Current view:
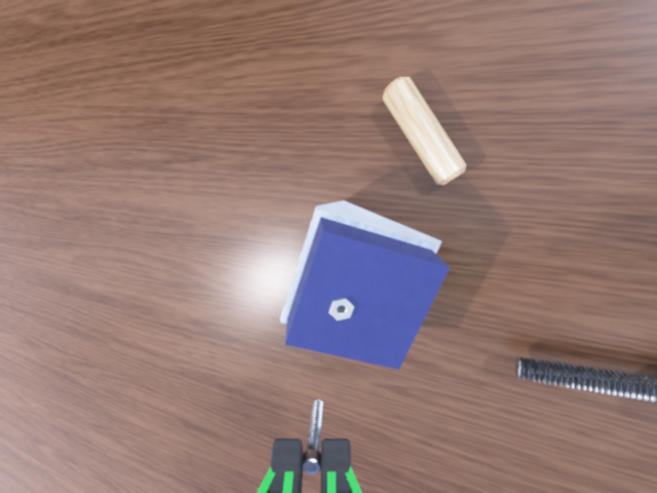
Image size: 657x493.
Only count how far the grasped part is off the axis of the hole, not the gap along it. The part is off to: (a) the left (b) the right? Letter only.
a
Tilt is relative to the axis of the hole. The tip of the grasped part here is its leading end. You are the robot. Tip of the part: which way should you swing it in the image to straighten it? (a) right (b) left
b
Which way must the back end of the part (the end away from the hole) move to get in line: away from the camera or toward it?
Away from the camera
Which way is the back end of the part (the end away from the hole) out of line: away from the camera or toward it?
Toward it
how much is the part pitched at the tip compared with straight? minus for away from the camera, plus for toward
-6°
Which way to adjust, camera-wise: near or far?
Near.
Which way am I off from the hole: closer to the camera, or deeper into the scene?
Deeper into the scene.
